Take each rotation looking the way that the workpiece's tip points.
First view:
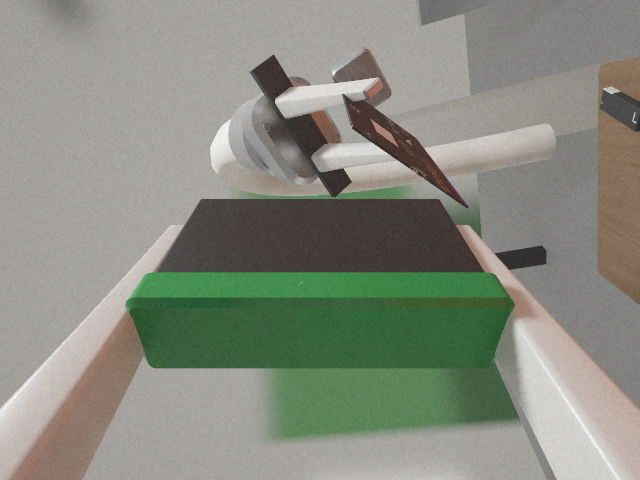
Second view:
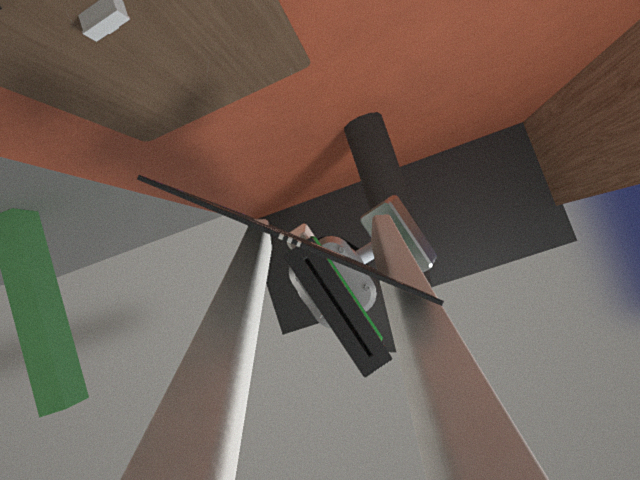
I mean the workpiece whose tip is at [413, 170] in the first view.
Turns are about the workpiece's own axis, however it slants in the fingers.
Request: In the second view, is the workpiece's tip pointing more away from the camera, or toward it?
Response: Away
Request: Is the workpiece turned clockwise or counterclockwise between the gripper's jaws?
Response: Clockwise
